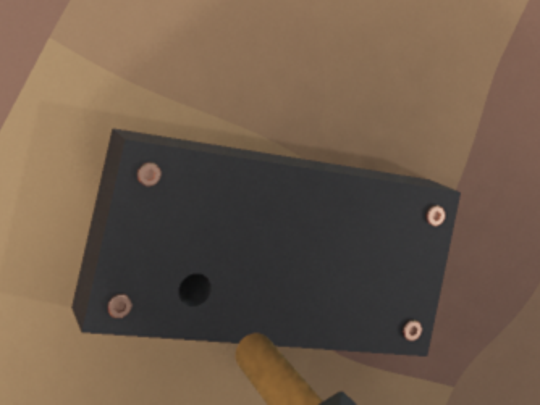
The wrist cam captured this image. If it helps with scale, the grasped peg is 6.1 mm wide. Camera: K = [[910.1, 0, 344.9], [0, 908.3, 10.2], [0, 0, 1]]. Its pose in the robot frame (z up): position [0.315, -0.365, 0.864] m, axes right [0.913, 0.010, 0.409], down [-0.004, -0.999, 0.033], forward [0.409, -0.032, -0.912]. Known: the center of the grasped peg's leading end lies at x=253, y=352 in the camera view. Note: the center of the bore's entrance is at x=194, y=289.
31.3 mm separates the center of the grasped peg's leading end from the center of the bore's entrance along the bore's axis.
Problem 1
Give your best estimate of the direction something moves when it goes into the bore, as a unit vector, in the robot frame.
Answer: [0.00, 0.00, -1.00]

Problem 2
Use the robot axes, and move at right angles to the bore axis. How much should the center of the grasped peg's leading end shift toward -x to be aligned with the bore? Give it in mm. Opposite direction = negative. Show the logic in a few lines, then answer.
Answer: Move to the right ≈ -1.2 mm, along [1.00, 0.01, 0.00]
Move toward the bottom of the picture ≈ -0.1 mm, along [0.01, -1.00, 0.00]
x: -1.2 × 1.0 + -0.1 × 0.01 = -1.2 mm
Answer: 1.2

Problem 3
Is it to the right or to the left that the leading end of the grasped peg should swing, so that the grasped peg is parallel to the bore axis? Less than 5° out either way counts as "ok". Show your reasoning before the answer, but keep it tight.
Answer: Leading end at x=253, y=352
10 mm back along its center line: x=275, y=379
If it were straight, that would be at x=275, y=378
The difference has a component of 0.0 px to the left
At about 6.59 px/mm, that's 0.0 / 6.59 = 0.0 mm
Its rear end leans asin(0.0 / 10) = 0° that way
Answer: ok

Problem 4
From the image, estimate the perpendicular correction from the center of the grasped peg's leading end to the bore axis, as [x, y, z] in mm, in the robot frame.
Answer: [-1.2, 0.1, 0.0]

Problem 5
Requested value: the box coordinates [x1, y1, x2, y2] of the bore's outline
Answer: [178, 273, 211, 306]

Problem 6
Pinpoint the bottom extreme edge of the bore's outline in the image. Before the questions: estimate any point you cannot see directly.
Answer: x=195, y=306

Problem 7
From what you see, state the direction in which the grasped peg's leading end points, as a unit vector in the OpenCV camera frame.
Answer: [-0.41, -0.05, 0.91]

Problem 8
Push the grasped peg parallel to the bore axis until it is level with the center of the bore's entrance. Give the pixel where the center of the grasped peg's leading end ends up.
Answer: x=200, y=289
